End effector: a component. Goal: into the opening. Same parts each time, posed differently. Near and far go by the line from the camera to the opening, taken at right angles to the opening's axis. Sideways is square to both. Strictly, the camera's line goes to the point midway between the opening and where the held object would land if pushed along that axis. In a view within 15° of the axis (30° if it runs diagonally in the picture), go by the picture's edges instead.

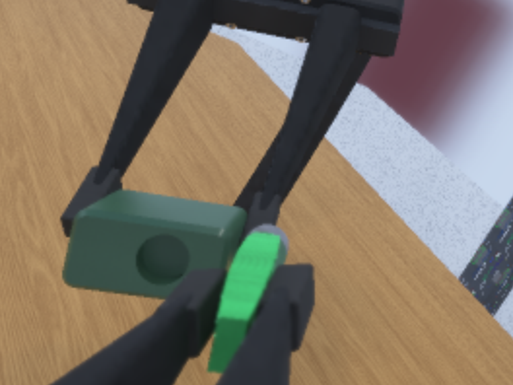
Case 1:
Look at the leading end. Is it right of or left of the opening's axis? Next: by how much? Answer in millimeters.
30 mm right
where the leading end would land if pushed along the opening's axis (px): (267, 244)

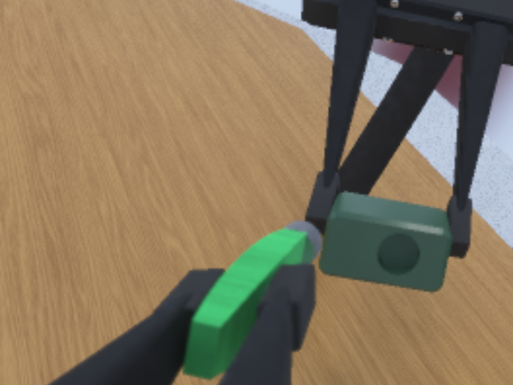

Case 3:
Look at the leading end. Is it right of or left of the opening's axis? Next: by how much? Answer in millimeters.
31 mm left
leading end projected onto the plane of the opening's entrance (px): (315, 213)

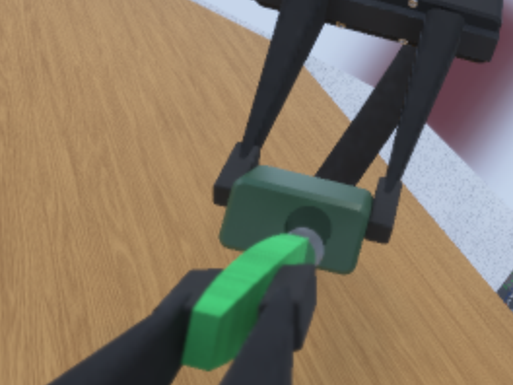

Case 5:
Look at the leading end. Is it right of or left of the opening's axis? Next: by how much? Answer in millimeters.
2 mm right
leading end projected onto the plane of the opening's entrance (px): (309, 237)

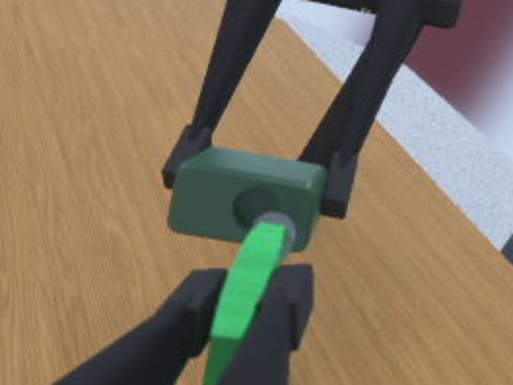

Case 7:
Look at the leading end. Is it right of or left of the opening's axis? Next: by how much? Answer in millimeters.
8 mm right
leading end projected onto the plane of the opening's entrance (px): (281, 220)
